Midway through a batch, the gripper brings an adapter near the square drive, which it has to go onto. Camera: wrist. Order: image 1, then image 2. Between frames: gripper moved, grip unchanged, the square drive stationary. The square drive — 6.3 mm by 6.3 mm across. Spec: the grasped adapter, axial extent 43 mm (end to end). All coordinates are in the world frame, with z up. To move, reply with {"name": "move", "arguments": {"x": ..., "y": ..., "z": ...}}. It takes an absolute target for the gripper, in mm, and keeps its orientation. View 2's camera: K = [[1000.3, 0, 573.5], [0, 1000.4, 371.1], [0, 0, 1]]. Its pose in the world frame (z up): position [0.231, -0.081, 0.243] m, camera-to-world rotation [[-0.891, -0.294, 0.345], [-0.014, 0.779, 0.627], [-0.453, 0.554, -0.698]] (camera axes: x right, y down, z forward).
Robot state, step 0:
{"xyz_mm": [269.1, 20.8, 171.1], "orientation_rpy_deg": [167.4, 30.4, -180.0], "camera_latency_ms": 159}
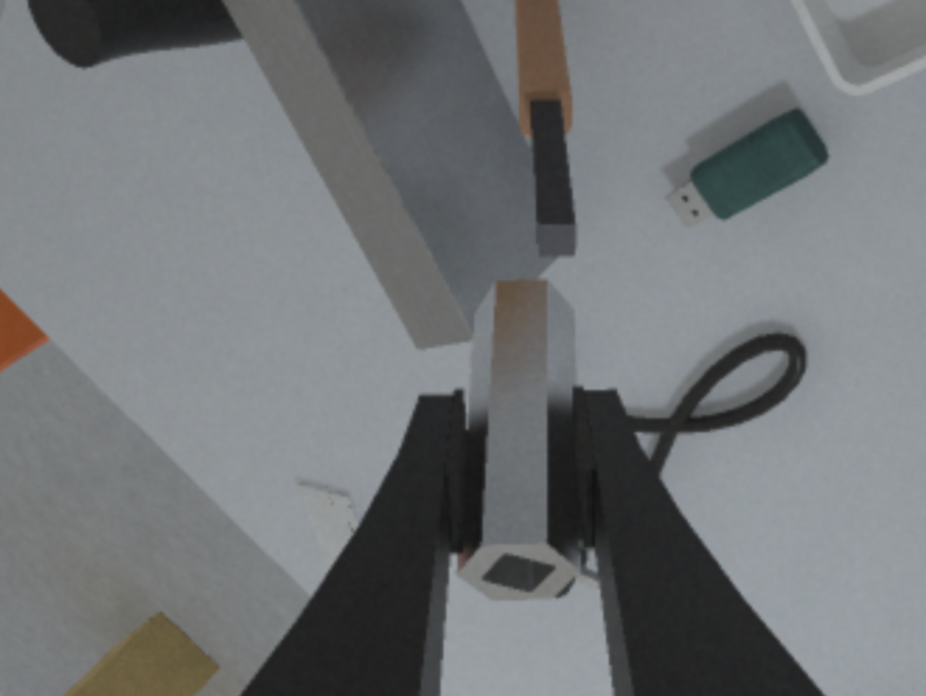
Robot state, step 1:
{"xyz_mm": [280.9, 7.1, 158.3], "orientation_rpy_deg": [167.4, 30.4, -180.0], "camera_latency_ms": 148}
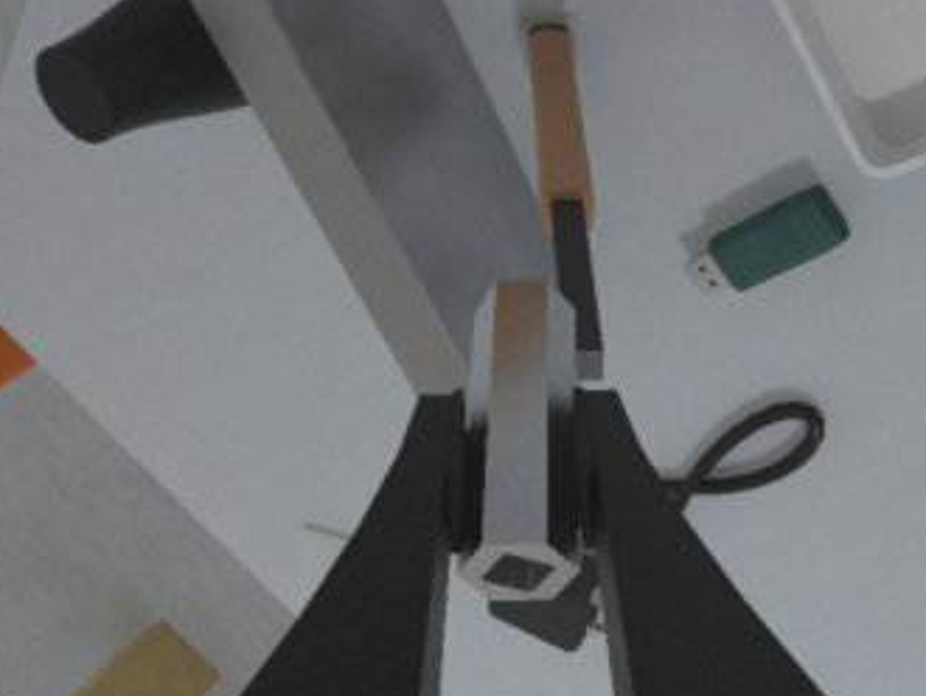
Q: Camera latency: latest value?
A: 148 ms
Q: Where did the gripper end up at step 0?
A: [269.1, 20.8, 171.1]
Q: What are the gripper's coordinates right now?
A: [280.9, 7.1, 158.3]
